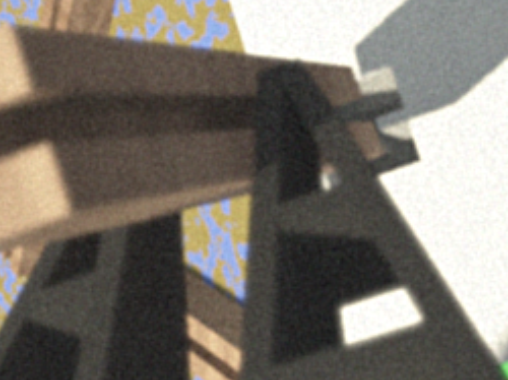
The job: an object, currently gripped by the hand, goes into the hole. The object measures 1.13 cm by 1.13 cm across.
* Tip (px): (325, 125)
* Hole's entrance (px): (360, 130)
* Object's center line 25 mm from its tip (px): (269, 128)
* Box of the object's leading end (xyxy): [268, 68, 383, 180]
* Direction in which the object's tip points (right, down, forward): [0.31, 0.05, 0.95]
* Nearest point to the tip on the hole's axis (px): (331, 122)
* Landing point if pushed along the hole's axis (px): (354, 133)
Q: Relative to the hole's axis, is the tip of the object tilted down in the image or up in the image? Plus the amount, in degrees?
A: 5 degrees up
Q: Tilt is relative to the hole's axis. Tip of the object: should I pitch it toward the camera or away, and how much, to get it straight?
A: Toward, 5°
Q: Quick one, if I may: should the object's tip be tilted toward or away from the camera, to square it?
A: Toward
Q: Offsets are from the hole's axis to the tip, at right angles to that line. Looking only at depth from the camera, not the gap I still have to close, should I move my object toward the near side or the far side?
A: Toward the near side.
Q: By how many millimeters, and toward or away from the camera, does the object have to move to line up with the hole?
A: 0.6 mm toward the camera.
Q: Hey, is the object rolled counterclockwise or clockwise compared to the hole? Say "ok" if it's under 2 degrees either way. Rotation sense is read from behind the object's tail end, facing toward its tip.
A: ok
